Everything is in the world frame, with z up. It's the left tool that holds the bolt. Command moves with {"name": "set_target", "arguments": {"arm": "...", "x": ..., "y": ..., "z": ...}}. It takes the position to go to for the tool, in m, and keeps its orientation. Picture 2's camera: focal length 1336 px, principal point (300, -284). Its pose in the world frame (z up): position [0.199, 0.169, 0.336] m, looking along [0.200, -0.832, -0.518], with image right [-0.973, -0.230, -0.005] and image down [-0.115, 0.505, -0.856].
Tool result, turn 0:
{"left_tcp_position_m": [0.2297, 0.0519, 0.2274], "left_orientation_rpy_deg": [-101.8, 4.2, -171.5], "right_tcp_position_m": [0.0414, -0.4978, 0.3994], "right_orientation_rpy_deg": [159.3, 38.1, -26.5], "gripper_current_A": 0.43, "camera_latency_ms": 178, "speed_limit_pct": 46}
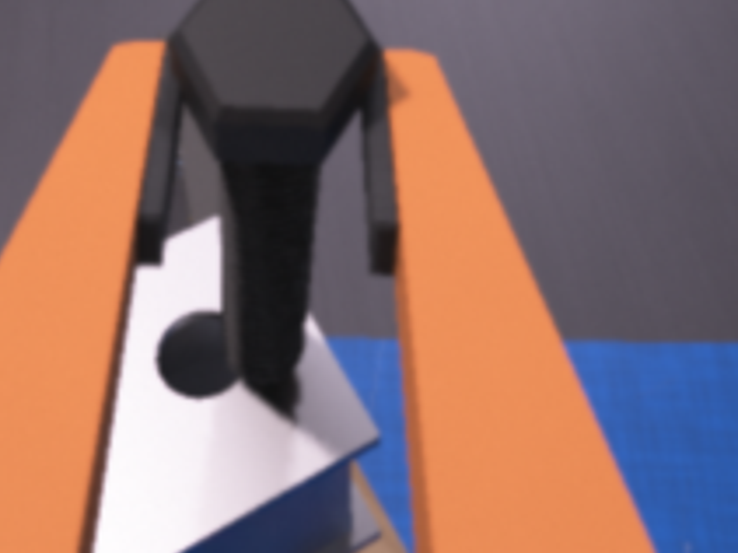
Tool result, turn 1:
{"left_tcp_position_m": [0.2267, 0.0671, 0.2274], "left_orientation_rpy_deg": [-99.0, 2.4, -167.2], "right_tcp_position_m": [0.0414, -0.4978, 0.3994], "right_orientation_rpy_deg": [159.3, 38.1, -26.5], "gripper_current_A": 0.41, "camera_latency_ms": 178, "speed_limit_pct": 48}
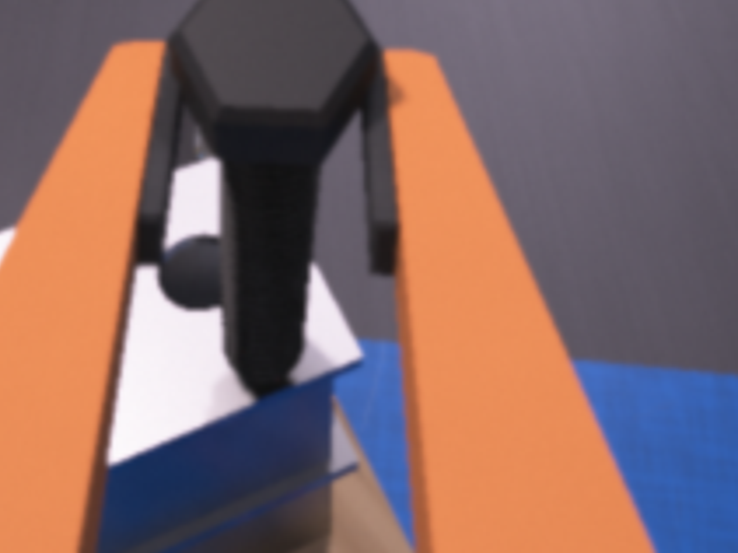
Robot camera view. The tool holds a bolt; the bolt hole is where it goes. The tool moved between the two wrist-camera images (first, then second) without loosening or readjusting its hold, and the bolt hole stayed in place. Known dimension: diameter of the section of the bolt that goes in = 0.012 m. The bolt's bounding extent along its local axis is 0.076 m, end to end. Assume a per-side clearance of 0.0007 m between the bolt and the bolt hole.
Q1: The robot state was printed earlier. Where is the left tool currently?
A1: [0.2267, 0.0671, 0.2274]
